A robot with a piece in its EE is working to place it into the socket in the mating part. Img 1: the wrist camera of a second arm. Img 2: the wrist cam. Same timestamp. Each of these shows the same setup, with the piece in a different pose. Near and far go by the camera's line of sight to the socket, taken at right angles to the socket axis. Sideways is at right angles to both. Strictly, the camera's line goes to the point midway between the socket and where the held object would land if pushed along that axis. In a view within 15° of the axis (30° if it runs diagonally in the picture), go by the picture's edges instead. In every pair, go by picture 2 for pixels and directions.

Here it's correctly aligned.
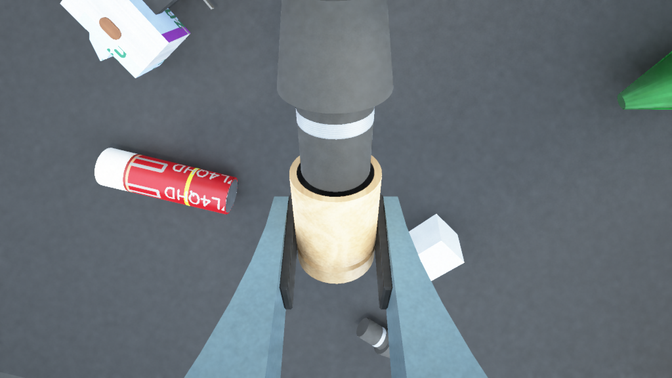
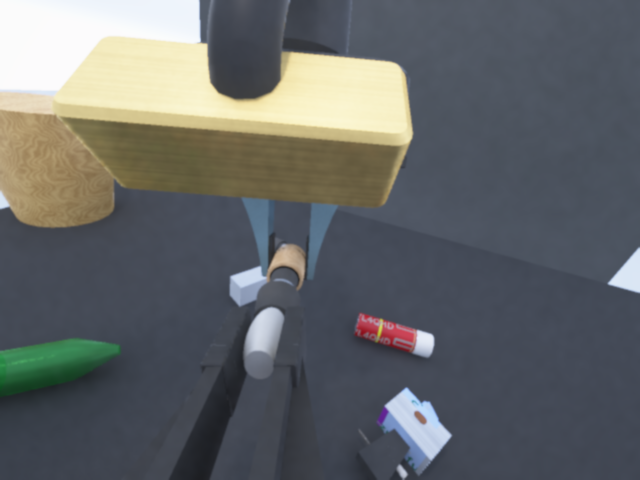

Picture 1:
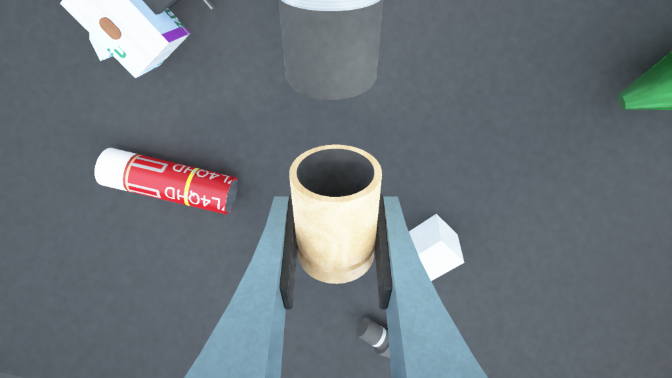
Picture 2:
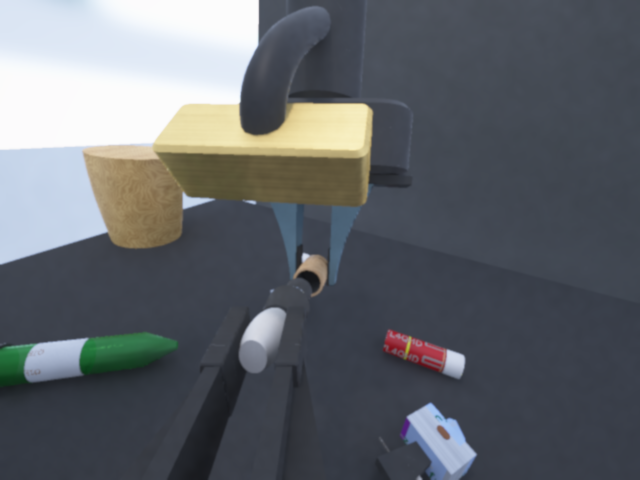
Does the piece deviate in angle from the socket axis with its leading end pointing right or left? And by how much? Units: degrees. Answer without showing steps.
right, 2 deg
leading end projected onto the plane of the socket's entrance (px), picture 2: x=308, y=274
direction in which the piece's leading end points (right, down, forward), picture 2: [0.15, -0.20, 0.97]

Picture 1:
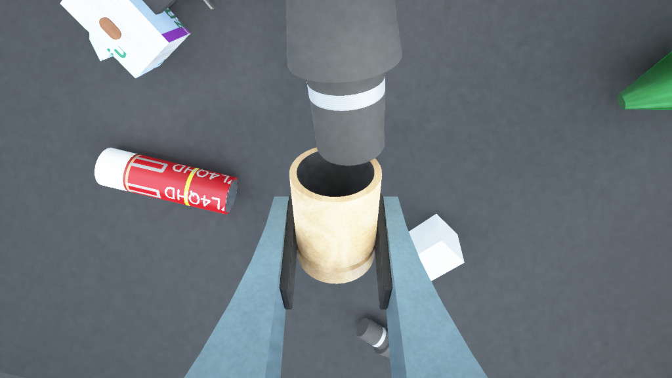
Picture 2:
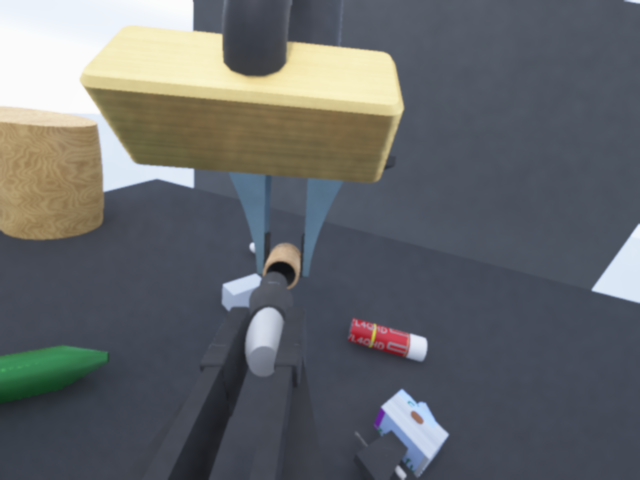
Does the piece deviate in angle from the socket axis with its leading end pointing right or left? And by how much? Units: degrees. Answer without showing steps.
left, 5 deg
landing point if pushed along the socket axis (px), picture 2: x=274, y=281
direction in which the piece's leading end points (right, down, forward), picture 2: [-0.14, -0.29, 0.95]
